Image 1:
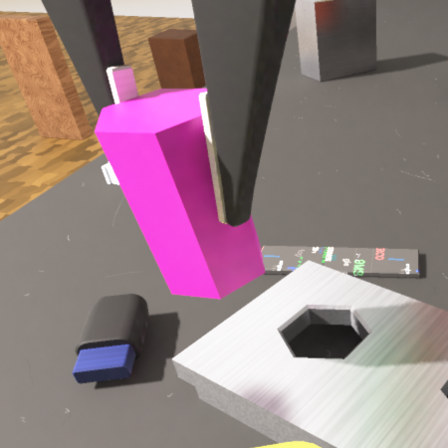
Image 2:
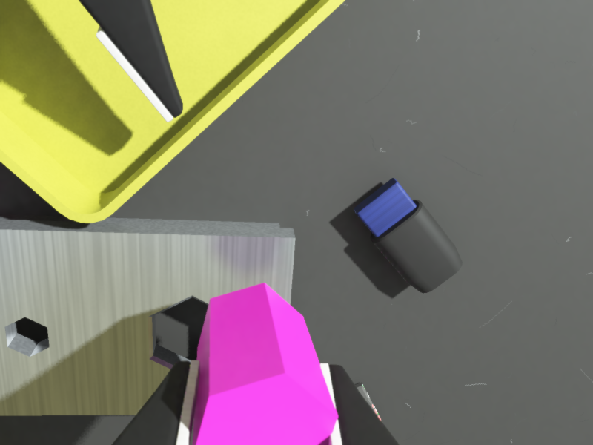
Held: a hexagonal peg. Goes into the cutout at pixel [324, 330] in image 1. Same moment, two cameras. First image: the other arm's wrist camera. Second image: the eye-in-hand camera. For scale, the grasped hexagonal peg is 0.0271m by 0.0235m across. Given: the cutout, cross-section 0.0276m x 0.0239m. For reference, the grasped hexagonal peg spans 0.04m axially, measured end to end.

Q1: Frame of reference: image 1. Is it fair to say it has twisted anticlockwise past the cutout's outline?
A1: No
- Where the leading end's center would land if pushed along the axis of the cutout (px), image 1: [238, 347]
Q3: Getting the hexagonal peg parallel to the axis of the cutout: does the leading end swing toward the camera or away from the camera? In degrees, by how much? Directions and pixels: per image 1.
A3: Toward, 1 degree
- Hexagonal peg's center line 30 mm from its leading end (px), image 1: [175, 156]
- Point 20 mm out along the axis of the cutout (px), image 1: [319, 275]
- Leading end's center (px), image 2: [250, 332]
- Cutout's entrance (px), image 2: [191, 338]
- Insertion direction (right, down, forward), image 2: [-0.09, -0.36, 0.93]
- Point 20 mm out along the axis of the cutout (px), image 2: [185, 380]
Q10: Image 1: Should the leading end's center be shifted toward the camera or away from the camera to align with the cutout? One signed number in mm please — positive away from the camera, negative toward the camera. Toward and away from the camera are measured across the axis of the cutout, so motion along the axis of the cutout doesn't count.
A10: 1.8
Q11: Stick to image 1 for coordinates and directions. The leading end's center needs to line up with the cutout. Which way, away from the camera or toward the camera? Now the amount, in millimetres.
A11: Away, 1.8 mm
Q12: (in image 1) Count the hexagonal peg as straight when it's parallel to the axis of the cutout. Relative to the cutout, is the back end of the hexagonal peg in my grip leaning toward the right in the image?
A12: No
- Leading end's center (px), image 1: [218, 268]
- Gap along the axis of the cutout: 27.7 mm
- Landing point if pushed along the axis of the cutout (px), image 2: [249, 280]
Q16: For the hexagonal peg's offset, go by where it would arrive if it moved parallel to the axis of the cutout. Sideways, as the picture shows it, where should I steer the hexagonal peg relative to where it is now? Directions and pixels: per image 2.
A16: Further left
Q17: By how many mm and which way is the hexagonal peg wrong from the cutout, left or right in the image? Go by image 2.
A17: 15.8 mm right
